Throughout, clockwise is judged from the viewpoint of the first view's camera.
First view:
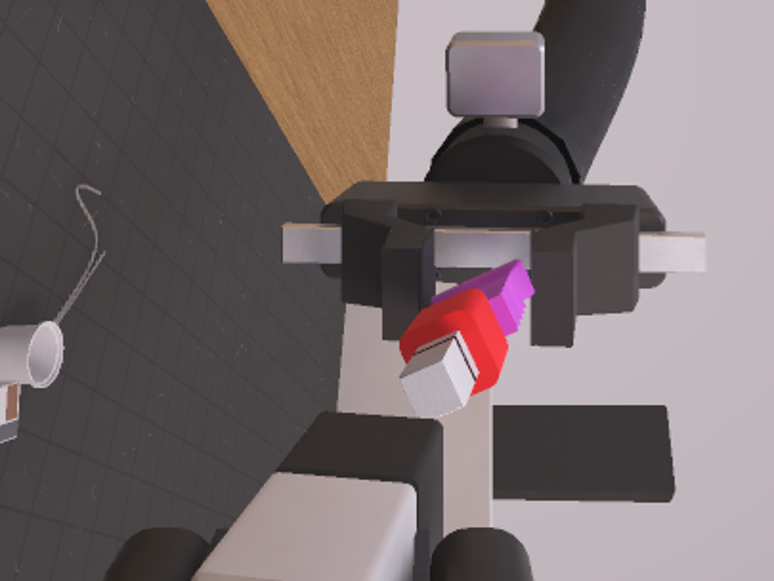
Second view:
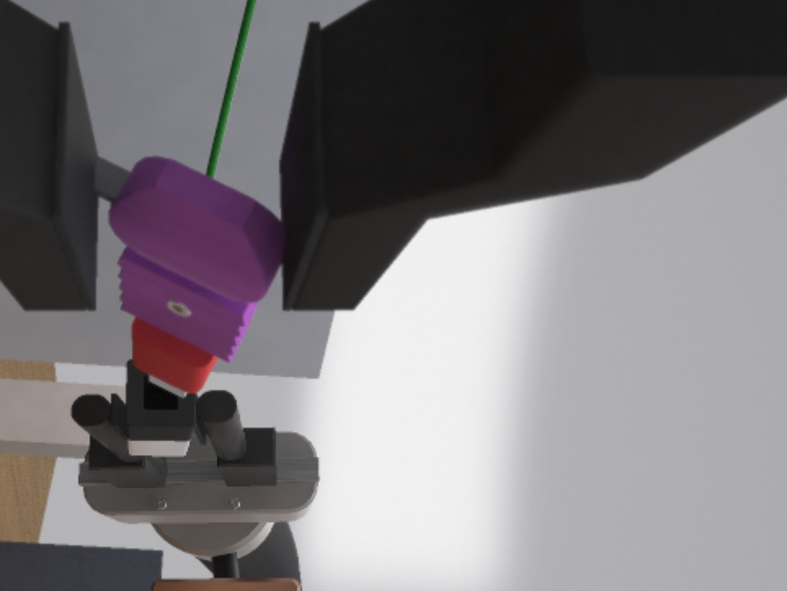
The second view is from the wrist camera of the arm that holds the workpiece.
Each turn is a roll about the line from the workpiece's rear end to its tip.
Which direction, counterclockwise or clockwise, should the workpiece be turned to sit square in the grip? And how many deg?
26 degrees clockwise
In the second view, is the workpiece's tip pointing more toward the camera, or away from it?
away
